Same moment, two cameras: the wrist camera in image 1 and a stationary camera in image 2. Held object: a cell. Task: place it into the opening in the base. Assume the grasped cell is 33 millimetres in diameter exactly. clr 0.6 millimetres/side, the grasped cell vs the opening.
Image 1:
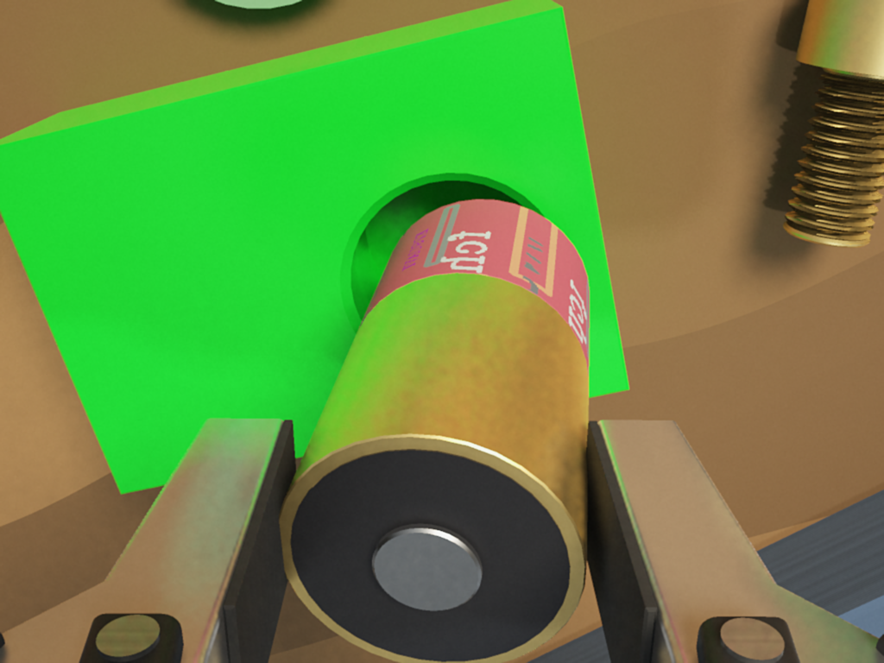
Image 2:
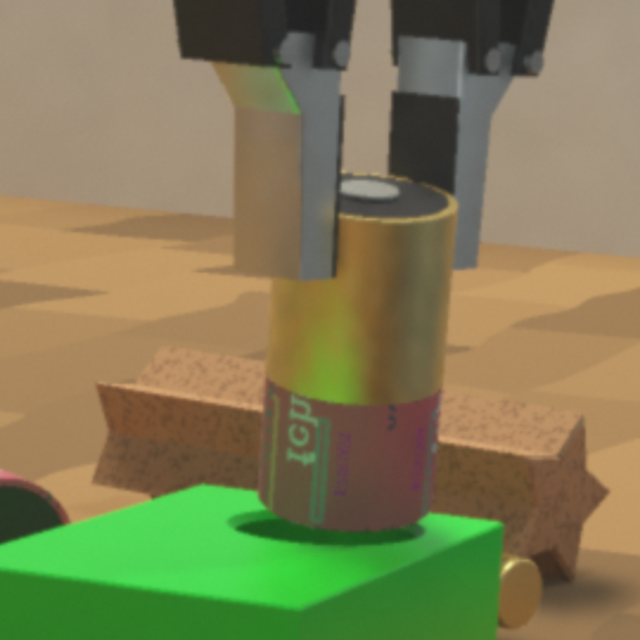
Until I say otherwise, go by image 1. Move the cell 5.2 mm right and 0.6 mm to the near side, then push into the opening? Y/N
No. That move goes the wrong way. Tilt the cell's tail end 9° right and 7° to the near side, pivoting on its tip. Shift the cell 5.2 mm left and 0.6 mm to the near side. Then push it straight in.

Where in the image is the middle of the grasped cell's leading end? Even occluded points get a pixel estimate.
[486, 294]

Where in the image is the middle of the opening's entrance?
[453, 284]

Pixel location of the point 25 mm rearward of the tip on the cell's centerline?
[467, 378]

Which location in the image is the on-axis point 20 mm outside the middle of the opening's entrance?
[454, 331]

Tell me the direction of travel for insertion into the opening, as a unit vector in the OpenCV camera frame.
[0.01, -0.39, 0.92]

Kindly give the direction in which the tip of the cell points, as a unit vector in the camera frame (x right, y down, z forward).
[0.15, -0.50, 0.86]

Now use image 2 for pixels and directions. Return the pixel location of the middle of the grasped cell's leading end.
[345, 501]

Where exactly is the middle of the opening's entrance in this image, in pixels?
[326, 526]

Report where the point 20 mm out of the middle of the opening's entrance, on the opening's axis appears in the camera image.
[332, 423]

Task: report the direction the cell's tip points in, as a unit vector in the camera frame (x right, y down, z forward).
[-0.14, 0.93, 0.33]

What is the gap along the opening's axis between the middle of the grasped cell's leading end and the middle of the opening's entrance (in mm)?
4.3

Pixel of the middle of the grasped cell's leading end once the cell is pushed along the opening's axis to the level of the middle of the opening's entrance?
[344, 523]

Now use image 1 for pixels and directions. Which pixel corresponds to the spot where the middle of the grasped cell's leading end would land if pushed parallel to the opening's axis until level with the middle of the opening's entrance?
[484, 285]

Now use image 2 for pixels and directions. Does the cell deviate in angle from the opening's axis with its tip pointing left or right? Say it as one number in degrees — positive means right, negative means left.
-1
